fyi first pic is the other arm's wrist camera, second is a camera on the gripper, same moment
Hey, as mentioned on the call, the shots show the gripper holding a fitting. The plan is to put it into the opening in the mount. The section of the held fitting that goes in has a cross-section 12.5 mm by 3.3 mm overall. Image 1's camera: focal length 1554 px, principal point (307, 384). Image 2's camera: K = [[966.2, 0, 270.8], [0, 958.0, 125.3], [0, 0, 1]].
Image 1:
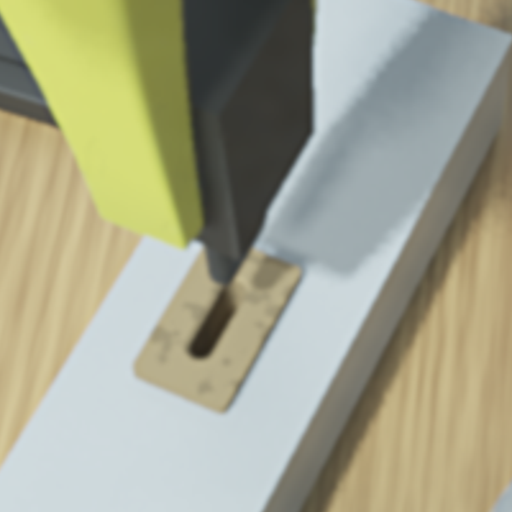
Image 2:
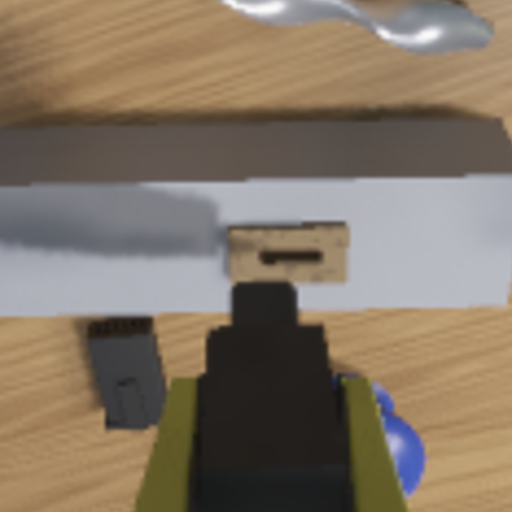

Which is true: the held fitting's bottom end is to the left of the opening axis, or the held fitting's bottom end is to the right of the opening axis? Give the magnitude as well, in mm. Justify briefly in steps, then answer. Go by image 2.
Tip at (262, 286), opening at (289, 257)
Gap along the axis ≈ 9.9 mm
Pushed straight in, it lands at (262, 253)
Its miss has a component of 26.7 px to the left
Scale that way ≈ 5.16 px/mm
Offset = 26.7 / 5.16 = 5.2 mm
=> Left, 5.2 mm

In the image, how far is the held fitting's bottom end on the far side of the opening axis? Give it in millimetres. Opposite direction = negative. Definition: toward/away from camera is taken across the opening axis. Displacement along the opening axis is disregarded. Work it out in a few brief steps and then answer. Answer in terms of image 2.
Image 2: tip at (262, 286), opening at (289, 257)
Image 1: tip at (239, 251), opening at (217, 317)
Let g be the gap along the axis, d the offset away from image 2's camera, and s the offset to the right in image 2
s ≈ -5.2 mm
In image 2 it looks 5.0 mm out along the axis: 0.63 g + 0.78 d + 0.02 s = 5.0
In image 1 it looks 4.1 mm across the axis (right is positive): -0.83 d - 0.56 s = 4.1
Solving: g = 9.9 mm, d = -1.4 mm
=> -1.4

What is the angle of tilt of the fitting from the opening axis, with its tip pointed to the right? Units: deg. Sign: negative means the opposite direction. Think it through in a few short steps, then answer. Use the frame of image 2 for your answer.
Tip at (262, 286)
30 mm back along its center line: (268, 410)
If it were straight, that would be at (264, 410)
The difference has a component of 4.3 px to the right
At about 6.33 px/mm, that's 4.3 / 6.33 = 0.7 mm
Its rear end leans asin(0.7 / 30) = 1° that way, so its tip points to the left
=> -1

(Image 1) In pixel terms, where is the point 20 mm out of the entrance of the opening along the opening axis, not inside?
(204, 236)

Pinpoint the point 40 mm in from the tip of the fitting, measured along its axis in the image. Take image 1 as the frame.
(210, 55)

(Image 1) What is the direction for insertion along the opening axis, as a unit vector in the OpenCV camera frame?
[0.03, 0.45, 0.89]

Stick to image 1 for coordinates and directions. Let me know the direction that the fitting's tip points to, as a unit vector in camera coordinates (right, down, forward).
[0.04, 0.43, 0.90]

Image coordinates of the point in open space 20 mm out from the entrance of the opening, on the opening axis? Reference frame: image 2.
(292, 329)

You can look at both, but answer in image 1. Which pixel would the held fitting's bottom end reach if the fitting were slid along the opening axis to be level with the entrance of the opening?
(244, 290)
